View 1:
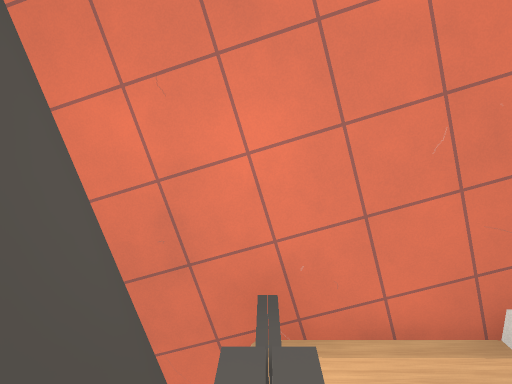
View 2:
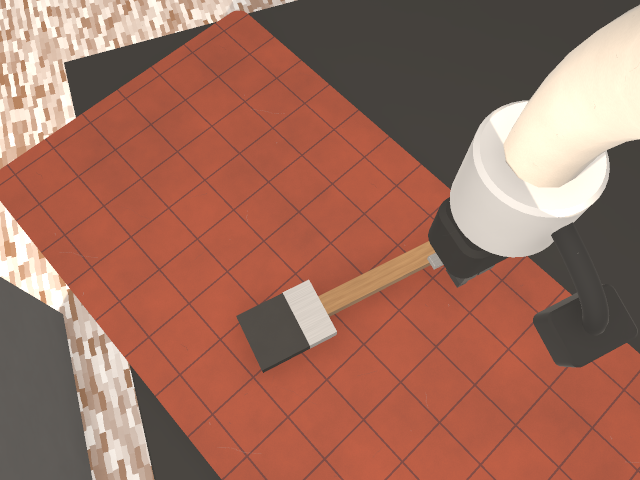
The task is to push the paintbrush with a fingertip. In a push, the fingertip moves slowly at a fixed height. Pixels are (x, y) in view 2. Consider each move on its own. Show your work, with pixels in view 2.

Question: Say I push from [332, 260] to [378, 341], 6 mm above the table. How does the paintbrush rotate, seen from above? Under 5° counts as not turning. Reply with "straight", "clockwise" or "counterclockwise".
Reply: Center of mass: [327, 304]
Looking along the push, its line passes 24 mm left of the center of mass.
Pushing on the left turns it clockwise.
Answer: clockwise

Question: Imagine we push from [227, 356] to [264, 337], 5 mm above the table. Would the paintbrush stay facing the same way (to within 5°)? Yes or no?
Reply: Center of mass: [327, 304]
The line of the push goes through the center of mass.
That leaves almost no lever to turn it.
Answer: Yes
